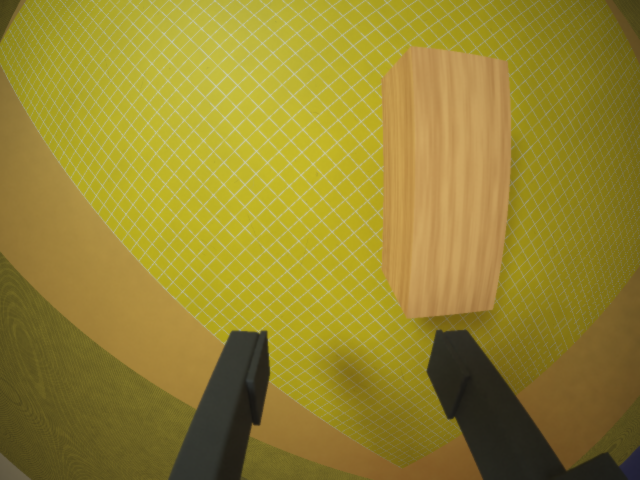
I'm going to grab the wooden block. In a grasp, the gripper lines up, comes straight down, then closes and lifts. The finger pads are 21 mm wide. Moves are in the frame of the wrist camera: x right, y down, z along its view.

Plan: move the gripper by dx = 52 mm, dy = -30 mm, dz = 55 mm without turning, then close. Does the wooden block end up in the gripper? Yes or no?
Yes

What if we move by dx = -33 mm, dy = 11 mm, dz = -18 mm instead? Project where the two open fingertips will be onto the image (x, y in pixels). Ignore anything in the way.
(174, 389) and (352, 402)

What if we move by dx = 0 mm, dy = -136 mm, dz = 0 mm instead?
(275, 27) and (419, 36)
